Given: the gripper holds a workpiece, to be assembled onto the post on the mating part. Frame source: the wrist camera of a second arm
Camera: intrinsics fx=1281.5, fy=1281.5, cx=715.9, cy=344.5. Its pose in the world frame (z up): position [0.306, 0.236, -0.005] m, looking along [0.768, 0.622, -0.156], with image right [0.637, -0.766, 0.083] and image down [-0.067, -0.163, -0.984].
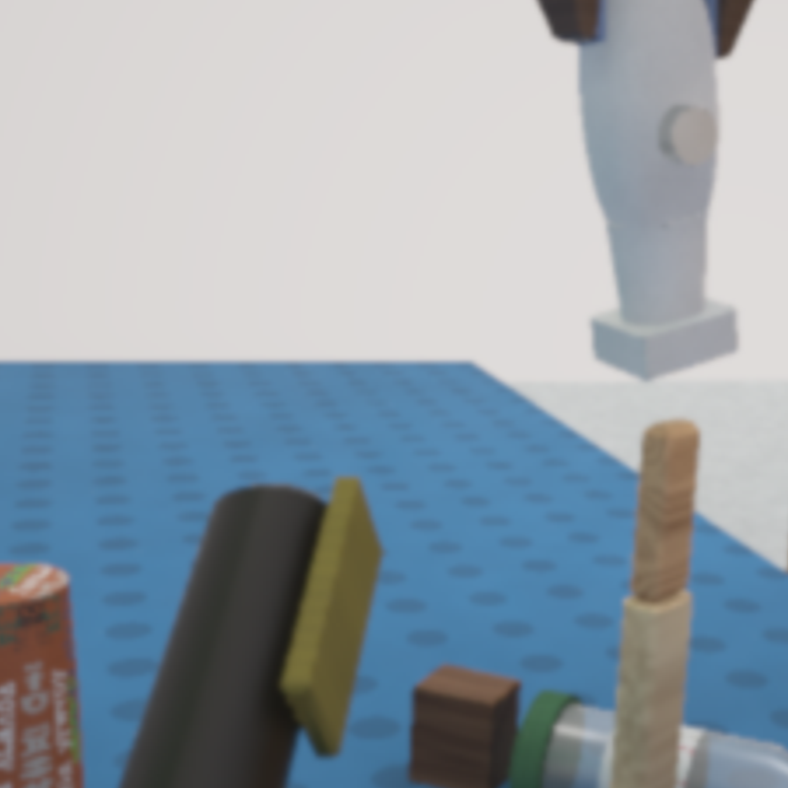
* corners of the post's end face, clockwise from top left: (652, 423), (677, 417), (692, 420), (667, 427)
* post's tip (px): (672, 422)
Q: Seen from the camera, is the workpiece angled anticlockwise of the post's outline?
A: No
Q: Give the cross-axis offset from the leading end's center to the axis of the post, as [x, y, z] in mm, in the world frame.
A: [1.8, -1.6, 0.0]
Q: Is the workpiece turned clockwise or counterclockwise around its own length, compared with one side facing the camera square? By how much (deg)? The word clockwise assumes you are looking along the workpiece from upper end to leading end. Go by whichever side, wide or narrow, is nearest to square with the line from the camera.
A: 36° counterclockwise
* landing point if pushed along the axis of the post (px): (661, 421)
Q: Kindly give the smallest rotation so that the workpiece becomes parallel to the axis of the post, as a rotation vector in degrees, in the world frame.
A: [-1, 13, 0]
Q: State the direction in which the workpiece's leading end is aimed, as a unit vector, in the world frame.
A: [0.23, 0.02, -0.97]
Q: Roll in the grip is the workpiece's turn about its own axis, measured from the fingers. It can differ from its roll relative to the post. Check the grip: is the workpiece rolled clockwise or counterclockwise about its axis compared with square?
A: clockwise
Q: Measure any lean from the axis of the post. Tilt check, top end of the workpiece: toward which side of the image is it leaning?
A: Left
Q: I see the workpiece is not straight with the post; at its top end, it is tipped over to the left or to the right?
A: It is tipped to the left.
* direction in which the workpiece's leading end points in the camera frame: [0.05, 0.94, 0.34]
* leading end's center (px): (666, 355)
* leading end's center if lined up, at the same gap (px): (678, 356)
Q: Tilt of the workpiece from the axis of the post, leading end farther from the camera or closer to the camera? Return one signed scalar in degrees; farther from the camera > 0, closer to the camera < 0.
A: 11
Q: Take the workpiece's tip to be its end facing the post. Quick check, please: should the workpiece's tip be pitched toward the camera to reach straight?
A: Yes
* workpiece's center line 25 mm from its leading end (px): (658, 237)
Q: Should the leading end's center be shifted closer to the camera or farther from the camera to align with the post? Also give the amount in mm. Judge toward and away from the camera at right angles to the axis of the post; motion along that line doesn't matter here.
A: Unclear from this view: probably between 6.0 mm closer and 8.0 mm farther. A closer look or another angle would help.
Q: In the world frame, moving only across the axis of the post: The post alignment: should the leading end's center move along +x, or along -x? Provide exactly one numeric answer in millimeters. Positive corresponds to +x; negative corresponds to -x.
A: 1.8
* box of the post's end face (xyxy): [652, 417, 692, 427]
